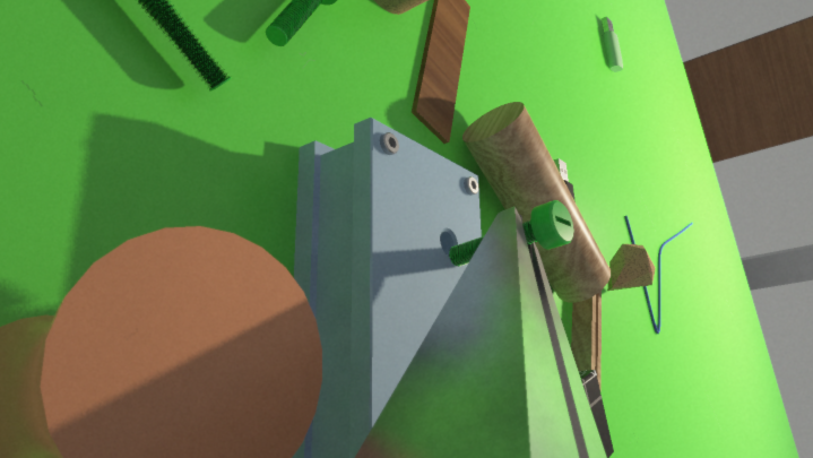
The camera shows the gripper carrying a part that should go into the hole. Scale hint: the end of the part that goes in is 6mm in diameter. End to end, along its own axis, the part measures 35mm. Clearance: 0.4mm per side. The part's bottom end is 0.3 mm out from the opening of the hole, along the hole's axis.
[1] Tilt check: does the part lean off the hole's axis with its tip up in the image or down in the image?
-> Down
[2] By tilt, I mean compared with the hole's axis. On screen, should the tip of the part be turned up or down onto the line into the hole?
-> up
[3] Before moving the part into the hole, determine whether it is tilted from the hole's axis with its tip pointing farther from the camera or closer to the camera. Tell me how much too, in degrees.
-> Farther, 2 deg
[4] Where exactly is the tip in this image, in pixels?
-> [455, 256]
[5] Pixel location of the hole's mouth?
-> [449, 242]
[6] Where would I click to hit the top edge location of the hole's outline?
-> [446, 230]
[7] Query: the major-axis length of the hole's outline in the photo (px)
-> 24 px
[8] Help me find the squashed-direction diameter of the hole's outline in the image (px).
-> 14 px
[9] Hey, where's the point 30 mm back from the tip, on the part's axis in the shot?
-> [546, 226]
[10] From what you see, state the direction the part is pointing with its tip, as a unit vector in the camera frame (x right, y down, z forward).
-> [-0.82, 0.27, 0.50]
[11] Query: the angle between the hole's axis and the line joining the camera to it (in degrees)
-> 55 deg
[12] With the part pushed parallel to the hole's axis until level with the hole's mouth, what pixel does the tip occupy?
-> [454, 256]
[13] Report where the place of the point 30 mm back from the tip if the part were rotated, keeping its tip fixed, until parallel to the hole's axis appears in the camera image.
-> [550, 233]
